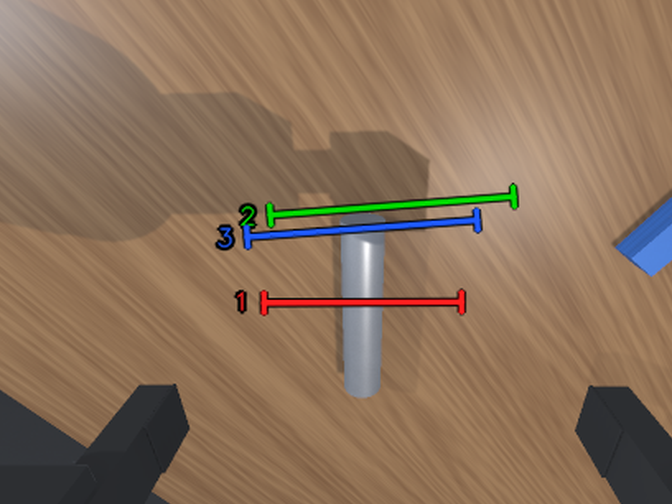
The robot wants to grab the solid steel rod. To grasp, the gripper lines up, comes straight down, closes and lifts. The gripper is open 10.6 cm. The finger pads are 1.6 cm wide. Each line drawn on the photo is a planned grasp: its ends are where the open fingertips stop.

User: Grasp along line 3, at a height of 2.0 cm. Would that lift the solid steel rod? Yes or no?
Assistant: No
